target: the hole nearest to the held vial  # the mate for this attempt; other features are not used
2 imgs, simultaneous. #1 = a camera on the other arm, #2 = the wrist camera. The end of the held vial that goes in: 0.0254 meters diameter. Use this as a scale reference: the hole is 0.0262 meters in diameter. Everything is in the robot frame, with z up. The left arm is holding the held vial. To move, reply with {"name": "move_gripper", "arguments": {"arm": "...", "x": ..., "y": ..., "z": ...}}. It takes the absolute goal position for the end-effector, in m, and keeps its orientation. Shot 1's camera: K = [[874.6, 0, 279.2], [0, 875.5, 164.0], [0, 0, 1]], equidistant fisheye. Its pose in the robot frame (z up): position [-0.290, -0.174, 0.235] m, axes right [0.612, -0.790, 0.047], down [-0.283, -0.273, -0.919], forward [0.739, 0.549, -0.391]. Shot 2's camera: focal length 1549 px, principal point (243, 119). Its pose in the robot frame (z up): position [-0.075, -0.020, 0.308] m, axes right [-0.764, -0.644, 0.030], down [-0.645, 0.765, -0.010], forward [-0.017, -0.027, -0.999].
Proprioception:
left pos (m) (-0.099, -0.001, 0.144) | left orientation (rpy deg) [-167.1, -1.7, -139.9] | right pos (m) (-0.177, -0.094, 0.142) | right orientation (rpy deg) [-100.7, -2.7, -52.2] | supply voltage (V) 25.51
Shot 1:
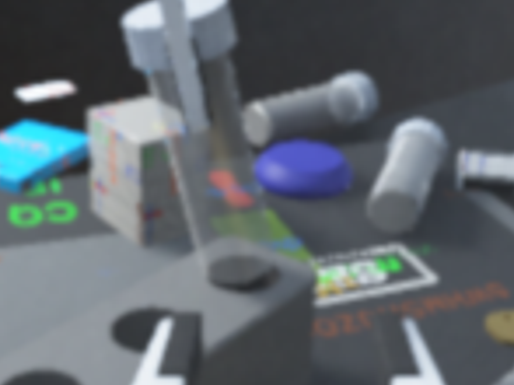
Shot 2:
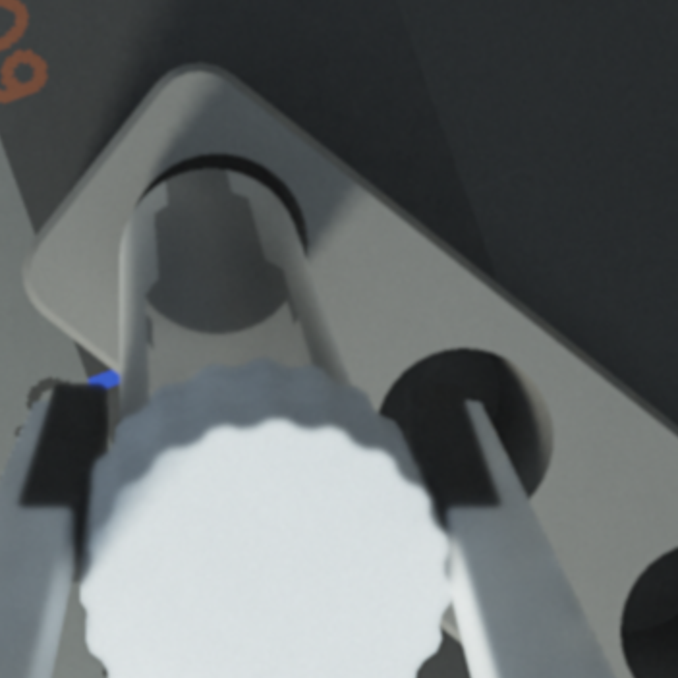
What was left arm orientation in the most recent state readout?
[-167.1, -1.7, -139.9]
